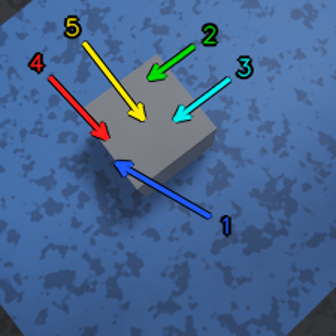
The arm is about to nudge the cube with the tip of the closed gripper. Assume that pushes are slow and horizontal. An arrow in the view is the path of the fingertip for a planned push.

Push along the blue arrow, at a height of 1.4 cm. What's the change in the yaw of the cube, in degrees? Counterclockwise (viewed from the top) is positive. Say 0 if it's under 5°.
-46
